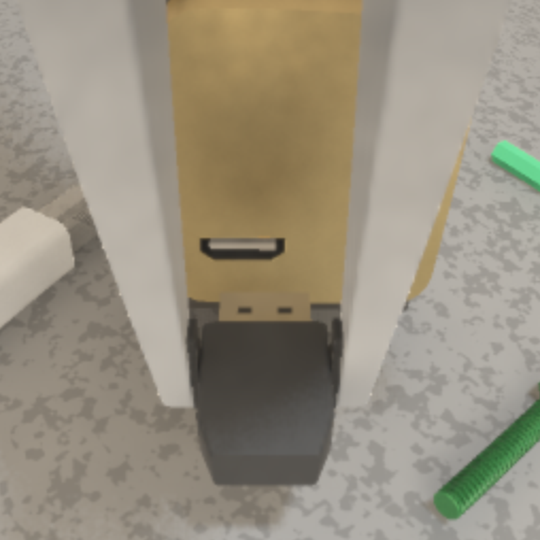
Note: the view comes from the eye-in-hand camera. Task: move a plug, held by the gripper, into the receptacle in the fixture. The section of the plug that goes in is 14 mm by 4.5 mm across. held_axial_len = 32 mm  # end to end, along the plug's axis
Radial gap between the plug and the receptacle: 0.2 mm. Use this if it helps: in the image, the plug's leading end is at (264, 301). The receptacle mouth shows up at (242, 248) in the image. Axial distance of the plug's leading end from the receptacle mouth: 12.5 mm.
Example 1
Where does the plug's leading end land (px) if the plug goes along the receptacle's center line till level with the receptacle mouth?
(263, 252)

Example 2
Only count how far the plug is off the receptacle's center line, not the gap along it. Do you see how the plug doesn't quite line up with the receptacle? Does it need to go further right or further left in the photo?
It needs to go further left.

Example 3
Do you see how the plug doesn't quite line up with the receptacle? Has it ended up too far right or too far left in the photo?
It's ended up too far right.

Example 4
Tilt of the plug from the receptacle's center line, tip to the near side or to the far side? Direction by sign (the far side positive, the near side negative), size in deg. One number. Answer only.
-1

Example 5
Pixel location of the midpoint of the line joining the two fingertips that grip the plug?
(265, 397)

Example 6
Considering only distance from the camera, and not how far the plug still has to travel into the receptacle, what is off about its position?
It is too far from the camera

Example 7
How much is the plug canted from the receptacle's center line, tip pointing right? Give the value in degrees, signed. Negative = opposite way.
1

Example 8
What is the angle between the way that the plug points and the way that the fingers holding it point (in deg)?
90 degrees

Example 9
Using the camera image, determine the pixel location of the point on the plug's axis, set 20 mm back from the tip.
(265, 398)

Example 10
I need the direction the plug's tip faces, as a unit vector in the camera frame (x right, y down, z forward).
[-0.01, -0.82, 0.57]
